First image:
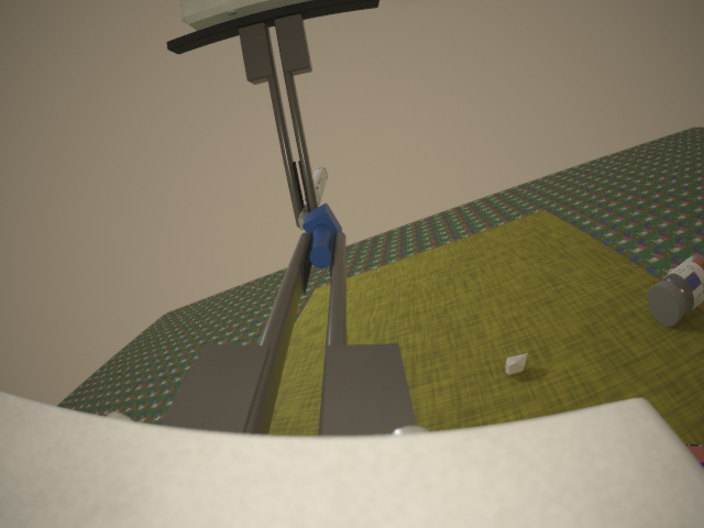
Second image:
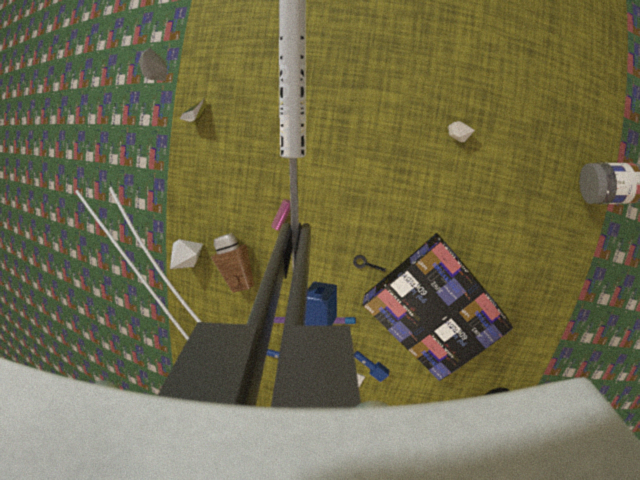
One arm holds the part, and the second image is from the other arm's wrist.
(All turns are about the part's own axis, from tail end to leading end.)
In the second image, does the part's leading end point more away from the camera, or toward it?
toward

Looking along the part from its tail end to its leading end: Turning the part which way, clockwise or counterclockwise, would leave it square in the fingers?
clockwise

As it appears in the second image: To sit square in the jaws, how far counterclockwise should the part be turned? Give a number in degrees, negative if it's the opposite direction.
28

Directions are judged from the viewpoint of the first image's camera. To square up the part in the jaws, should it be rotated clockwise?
yes

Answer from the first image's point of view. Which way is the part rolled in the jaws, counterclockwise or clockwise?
counterclockwise
